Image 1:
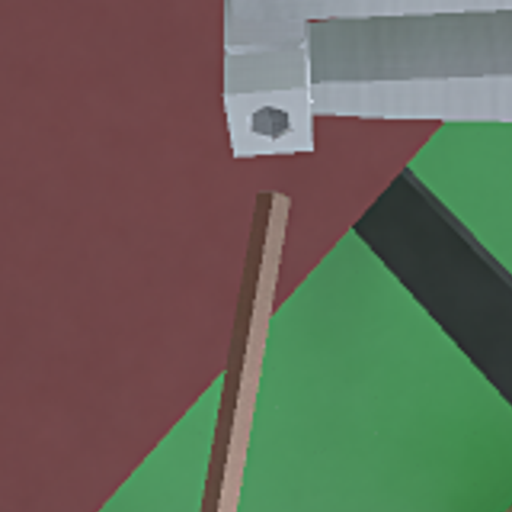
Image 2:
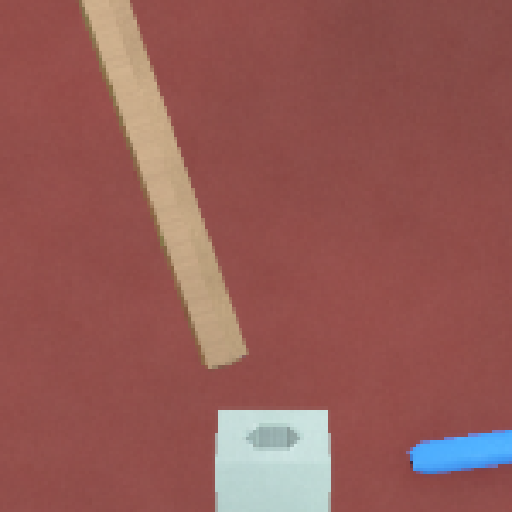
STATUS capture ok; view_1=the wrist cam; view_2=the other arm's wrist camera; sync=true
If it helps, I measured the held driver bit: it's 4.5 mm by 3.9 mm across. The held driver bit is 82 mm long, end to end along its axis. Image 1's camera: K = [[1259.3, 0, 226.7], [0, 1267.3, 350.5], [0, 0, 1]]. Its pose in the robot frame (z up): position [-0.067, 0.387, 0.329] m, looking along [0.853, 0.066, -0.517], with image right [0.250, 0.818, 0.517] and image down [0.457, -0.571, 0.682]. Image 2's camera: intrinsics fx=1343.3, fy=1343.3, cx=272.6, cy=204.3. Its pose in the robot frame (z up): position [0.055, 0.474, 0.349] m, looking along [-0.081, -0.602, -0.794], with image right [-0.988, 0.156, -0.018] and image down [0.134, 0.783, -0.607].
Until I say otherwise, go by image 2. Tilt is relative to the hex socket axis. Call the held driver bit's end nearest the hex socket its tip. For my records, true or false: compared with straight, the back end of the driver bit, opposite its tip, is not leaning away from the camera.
False
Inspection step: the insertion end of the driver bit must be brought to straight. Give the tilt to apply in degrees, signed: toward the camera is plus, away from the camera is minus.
-13°
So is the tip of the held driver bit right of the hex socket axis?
no
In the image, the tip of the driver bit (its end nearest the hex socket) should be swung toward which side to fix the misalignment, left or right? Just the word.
left
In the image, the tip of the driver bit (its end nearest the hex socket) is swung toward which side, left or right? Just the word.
right
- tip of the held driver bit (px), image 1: (273, 197)
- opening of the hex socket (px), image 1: (269, 123)
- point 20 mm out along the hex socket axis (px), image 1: (271, 259)
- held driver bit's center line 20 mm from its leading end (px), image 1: (244, 363)
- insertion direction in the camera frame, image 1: [0.01, -0.83, 0.56]
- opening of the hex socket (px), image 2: (273, 435)
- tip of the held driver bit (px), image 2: (225, 361)
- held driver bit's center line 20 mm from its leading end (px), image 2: (154, 153)
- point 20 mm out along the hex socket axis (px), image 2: (273, 235)
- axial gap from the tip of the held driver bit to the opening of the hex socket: 7.6 mm
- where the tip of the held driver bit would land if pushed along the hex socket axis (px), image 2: (226, 435)
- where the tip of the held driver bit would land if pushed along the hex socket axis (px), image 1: (272, 148)
